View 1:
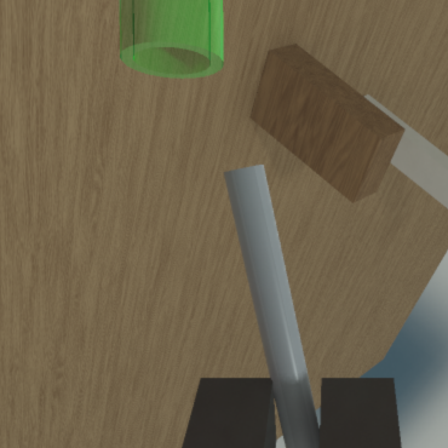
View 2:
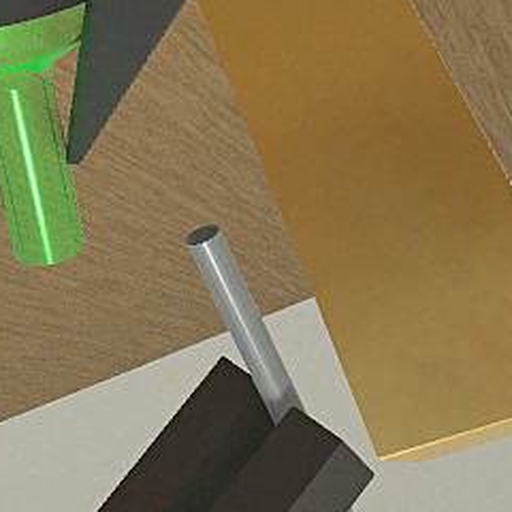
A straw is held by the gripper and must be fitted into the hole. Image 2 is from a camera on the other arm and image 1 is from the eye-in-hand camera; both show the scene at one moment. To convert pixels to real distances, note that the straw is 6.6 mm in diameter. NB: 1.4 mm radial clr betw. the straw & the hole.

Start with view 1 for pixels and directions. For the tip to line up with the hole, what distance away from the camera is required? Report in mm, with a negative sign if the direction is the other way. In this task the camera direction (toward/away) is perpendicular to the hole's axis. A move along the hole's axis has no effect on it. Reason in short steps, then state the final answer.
View 1: tip at [243, 168], hole at [172, 61]
View 2: tip at [202, 235], hole at [49, 247]
Let g be the gap along the axis, d the offset away from view 1's camera, and s the offset to the right in view 1
s ≈ 9.7 mm
In view 1 it looks 15.2 mm out along the axis: 0.95 g + 0.33 d - 0.02 s = 15.2
In view 2 it looks 27.9 mm across the axis (right is positive): 0.85 d + 0.52 s = 27.9
Solving: g = 6.9 mm, d = 26.9 mm
Answer: -26.9
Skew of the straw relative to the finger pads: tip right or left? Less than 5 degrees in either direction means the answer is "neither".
Left
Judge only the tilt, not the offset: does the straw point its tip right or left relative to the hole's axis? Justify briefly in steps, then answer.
Tip at [243, 168]
30 mm back along its center line: [282, 345]
If it were straight, that would be at [244, 353]
The difference has a component of 39.5 px right
At about 5.95 px/mm, that's 39.5 / 5.95 = 6.6 mm
Its tail end leans asin(6.6 / 30) = 13° that way, so its tip points left
Answer: Left
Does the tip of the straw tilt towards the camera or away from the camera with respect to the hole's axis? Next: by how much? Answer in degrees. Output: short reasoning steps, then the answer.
If it were straight, the straw would be seen about 78° from end-on
It's seen about 89° from end-on
Its tail end leans 89 - 78 = 11° away from the camera, so its tip points towards the camera
Answer: 11 degrees towards
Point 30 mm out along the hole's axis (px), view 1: [175, 304]
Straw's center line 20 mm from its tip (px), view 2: [244, 322]
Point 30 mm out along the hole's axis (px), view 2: [79, 388]
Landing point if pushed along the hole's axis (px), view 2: [197, 200]
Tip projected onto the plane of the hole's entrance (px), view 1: [243, 123]
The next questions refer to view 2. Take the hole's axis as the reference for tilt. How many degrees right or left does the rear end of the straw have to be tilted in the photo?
16° left.
